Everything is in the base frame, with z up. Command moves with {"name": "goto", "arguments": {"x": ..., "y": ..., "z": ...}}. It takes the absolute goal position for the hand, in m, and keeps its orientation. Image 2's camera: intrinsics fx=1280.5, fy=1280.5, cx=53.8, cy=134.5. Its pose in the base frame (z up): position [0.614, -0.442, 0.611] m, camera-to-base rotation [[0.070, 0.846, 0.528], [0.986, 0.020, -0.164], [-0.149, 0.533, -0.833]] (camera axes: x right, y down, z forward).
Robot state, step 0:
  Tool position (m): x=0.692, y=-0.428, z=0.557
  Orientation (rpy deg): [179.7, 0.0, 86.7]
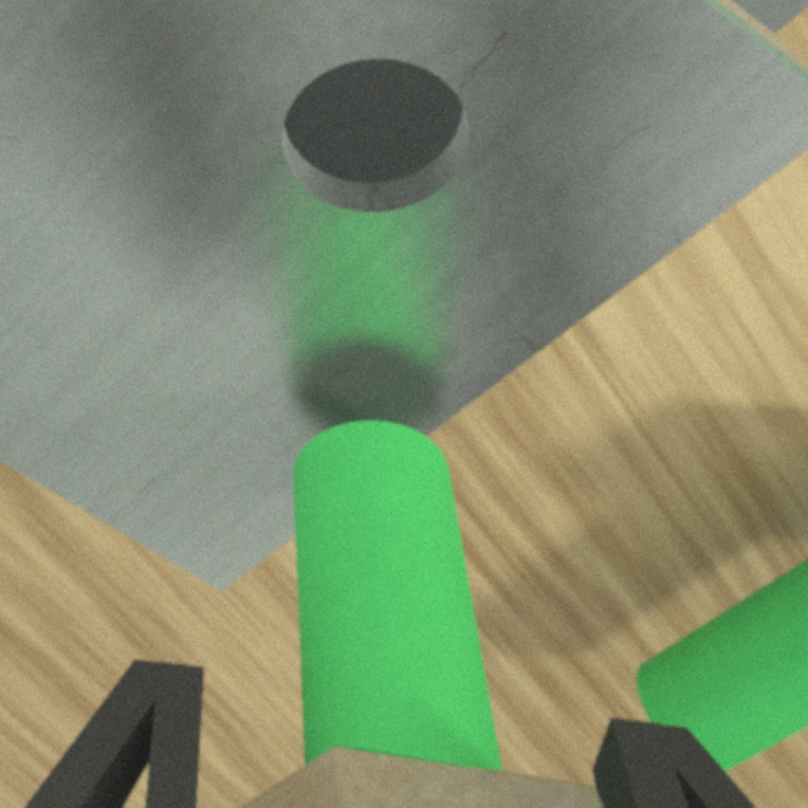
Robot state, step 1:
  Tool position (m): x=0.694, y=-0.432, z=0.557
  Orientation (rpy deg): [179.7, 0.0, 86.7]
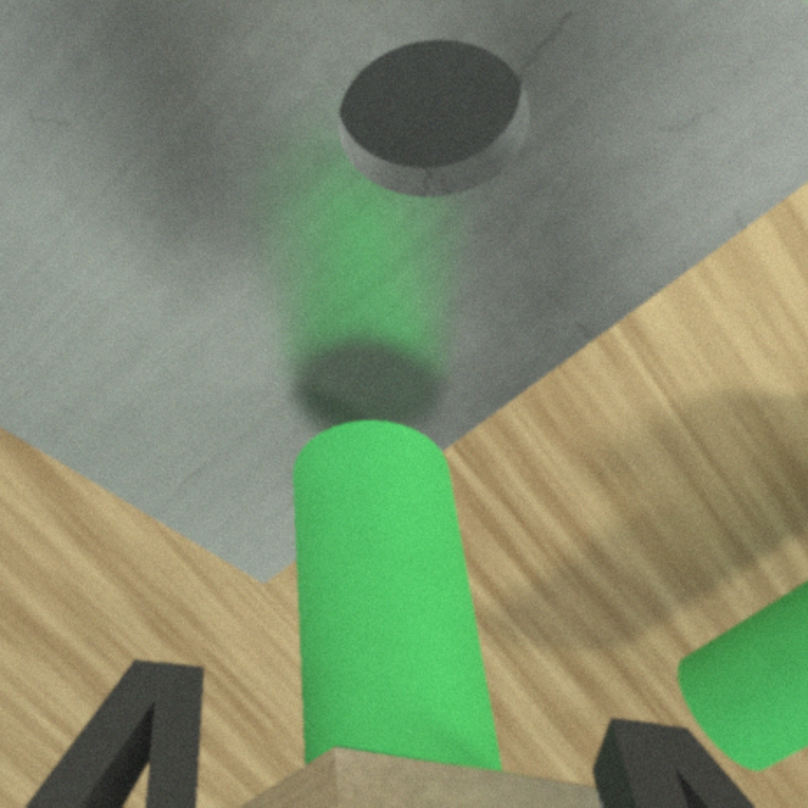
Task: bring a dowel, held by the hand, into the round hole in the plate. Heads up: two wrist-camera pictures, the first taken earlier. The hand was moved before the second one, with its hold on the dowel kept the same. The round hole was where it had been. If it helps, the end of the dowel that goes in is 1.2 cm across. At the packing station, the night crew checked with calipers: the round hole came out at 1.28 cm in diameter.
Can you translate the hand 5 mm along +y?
{"name": "goto", "arguments": {"x": 0.694, "y": -0.427, "z": 0.557}}
